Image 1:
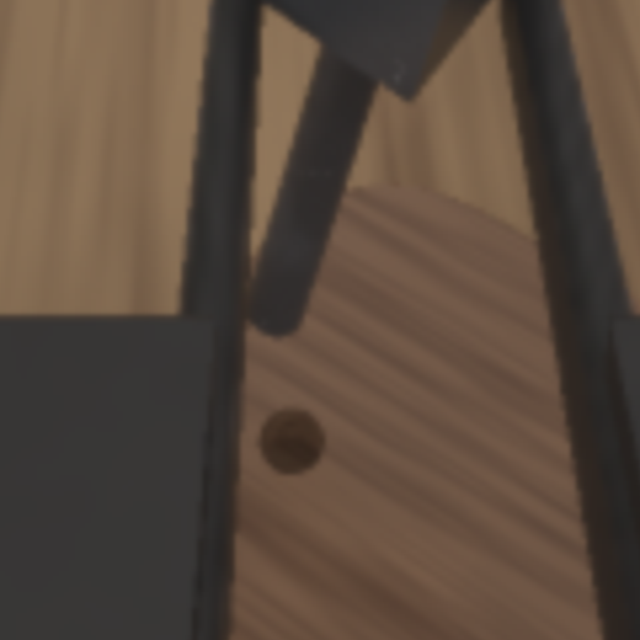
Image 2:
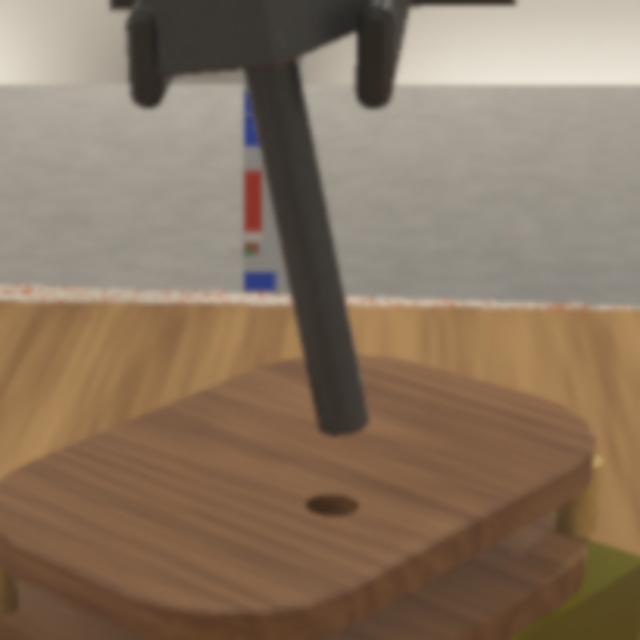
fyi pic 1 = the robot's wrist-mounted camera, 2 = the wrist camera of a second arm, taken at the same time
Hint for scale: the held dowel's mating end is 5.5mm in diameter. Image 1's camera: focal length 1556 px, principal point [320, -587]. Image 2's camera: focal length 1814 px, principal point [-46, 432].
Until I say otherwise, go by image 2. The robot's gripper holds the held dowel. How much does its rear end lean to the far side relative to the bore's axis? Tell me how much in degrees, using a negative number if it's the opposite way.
2

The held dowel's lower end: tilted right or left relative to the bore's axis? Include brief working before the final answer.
Lower end at [344, 427]
30 mm back along its center line: [289, 157]
If it were straight, that would be at [350, 152]
The difference has a component of 61.1 px left
At about 10.06 px/mm, that's 61.1 / 10.06 = 6.1 mm
Its rear end leans asin(6.1 / 30) = 12° that way, so its lower end points right
=> right

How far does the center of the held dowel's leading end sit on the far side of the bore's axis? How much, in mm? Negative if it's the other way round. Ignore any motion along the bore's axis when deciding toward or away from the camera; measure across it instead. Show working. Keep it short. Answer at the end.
Image 2: lower end at [344, 427], bore at [332, 505]
Image 1: lower end at [274, 309], bore at [291, 440]
Let g be the gap along the axis, d the offset away from image 2's camera, and s the offset to the right in image 2
s ≈ 1.2 mm
In image 2 it looks 8.4 mm out along the axis: 0.9 g + 0.43 d = 8.4
In image 1 it looks 10.0 mm out along the axis: 0.51 g - 0.86 d - 0.05 s = 10.0
Solving: g = 11.6 mm, d = -4.8 mm
=> -4.8
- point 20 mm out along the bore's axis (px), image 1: [290, 298]
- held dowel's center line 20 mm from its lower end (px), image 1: [319, 163]
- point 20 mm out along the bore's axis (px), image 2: [335, 337]
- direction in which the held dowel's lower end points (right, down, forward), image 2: [0.25, 0.92, 0.31]
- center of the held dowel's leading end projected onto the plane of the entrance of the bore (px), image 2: [342, 524]
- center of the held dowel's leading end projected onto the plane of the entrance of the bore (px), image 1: [275, 389]

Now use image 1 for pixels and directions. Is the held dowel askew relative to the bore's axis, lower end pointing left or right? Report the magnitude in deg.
12° left

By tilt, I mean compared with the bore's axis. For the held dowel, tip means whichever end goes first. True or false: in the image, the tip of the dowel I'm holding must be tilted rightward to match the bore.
True
